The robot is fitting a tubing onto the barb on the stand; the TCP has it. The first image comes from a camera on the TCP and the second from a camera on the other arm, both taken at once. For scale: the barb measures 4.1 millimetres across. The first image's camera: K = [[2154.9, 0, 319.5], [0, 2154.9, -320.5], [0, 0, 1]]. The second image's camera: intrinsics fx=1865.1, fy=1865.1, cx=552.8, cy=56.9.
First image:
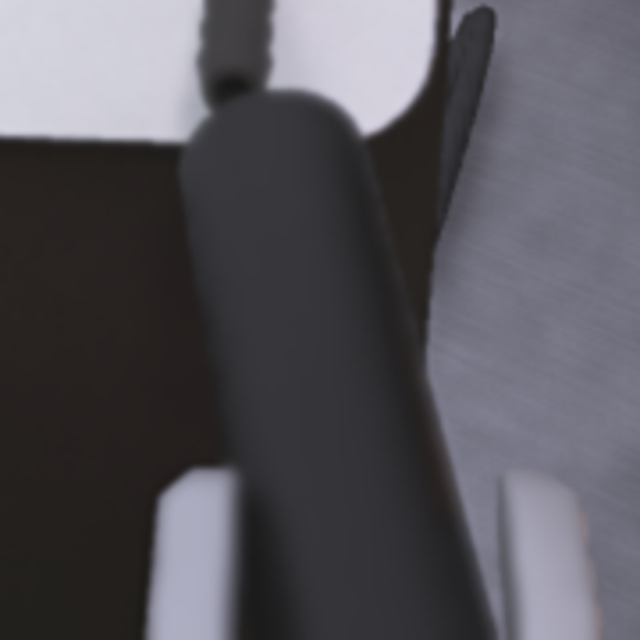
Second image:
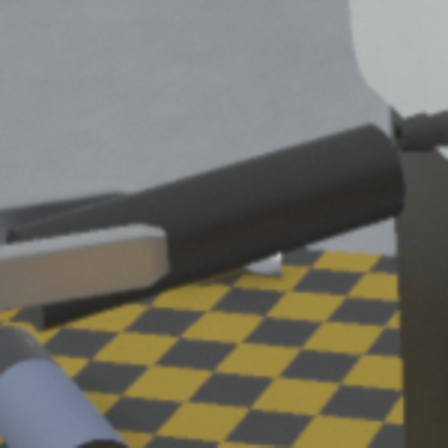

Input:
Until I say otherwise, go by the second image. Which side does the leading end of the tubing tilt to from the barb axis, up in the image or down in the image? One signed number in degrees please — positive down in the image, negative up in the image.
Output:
-8
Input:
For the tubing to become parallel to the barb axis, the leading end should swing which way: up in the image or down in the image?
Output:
down
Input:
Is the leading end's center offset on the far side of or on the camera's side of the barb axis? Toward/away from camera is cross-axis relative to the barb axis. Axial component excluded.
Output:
camera's side
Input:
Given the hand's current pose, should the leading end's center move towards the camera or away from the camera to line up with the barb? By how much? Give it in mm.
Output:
1 mm away
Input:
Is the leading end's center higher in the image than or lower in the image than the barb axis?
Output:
lower
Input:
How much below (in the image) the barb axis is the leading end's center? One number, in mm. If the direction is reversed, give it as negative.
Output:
3
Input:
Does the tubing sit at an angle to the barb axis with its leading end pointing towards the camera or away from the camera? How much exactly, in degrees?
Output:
7° away
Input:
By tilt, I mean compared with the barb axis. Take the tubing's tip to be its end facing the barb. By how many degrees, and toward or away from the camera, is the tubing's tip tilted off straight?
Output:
7 degrees, away from the camera.
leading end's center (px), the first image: (272, 159)
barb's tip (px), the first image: (232, 93)
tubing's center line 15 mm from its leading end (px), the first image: (317, 374)
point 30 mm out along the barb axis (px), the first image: (203, 516)
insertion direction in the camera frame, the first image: [0.00, -0.37, 0.93]
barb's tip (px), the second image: (399, 136)
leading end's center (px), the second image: (384, 169)
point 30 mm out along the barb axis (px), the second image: (91, 181)
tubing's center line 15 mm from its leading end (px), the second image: (242, 213)
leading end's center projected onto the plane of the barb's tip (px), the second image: (407, 166)
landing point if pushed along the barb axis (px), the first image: (273, 134)
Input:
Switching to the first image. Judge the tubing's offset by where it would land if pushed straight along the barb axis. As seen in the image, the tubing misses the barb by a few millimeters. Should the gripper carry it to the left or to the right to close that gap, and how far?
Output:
To the left, 2 mm
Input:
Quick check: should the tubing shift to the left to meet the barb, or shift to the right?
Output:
It should shift to the left.
